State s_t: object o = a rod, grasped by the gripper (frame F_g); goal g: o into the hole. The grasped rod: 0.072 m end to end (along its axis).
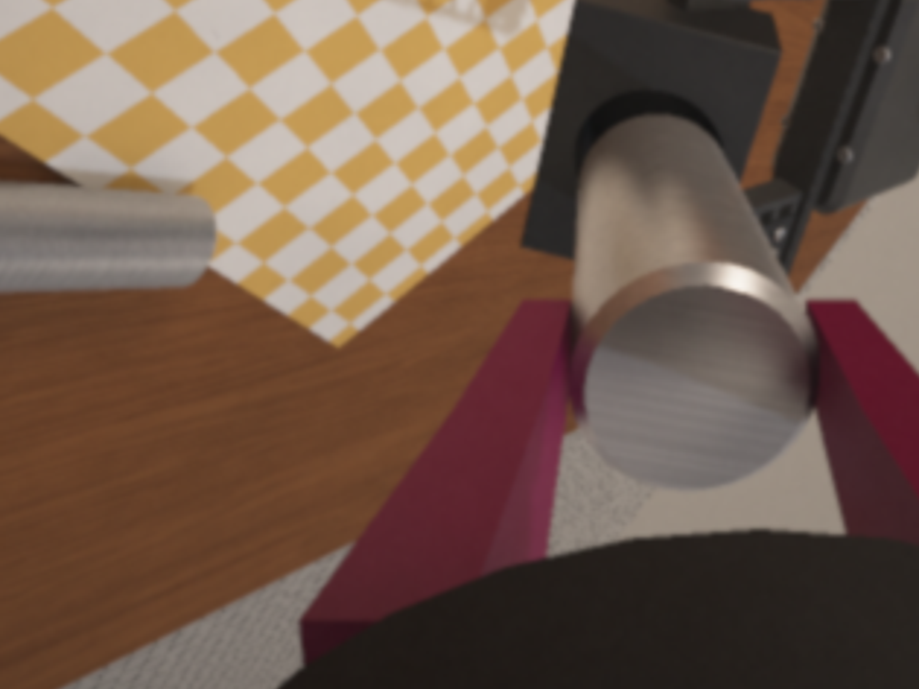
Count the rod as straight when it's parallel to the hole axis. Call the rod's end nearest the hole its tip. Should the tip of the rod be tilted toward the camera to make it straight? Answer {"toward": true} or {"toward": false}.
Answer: {"toward": true}

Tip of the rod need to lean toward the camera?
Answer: Yes

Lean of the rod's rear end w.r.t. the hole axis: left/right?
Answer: right

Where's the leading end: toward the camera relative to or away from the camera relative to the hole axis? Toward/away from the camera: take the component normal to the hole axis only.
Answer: away

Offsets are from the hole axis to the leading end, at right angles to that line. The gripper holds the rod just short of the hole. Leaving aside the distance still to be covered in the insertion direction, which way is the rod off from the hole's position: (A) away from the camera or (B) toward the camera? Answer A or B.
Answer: A

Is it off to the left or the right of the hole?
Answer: right

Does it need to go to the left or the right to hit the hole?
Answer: left
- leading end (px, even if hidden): [654, 185]
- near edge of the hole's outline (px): [659, 90]
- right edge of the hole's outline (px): [723, 172]
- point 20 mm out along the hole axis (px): [641, 205]
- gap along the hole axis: 7.7 mm
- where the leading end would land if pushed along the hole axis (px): [656, 168]
